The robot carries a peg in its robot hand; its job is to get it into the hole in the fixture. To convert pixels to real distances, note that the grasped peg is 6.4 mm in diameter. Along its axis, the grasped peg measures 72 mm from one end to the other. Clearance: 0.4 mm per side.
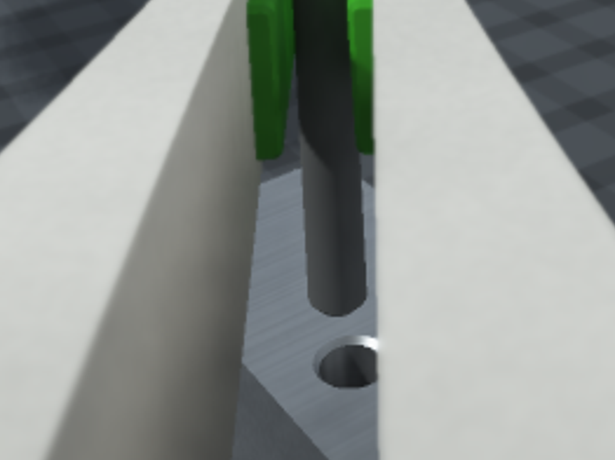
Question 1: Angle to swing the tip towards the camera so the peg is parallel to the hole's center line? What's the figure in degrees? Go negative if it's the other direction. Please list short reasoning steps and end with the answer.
Tip at (337, 303)
30 mm back along its center line: (324, 35)
If it were straight, that would be at (320, 33)
The difference has a component of 1.6 px nearer to the camera
At about 3.95 px/mm, that's 1.6 / 3.95 = 0.4 mm
Its tail end leans asin(0.4 / 30) = 1° that way, so its tip points further from the camera
Final answer: 1
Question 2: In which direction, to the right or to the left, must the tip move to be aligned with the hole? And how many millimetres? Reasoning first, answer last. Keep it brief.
Tip at (337, 303), hole at (351, 361)
Gap along the axis ≈ 6.7 mm
Pushed straight in, it lands at (341, 362)
Its miss has a component of 10.3 px to the left
Scale that way ≈ 9.25 px/mm
Offset = 10.3 / 9.25 = 1.1 mm
Final answer: right, 1.1 mm
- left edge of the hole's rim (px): (318, 363)
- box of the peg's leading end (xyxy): [317, 290, 358, 317]
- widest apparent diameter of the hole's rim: 66 px
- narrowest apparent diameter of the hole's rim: 45 px
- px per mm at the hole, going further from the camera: 6.3
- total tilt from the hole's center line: 1°
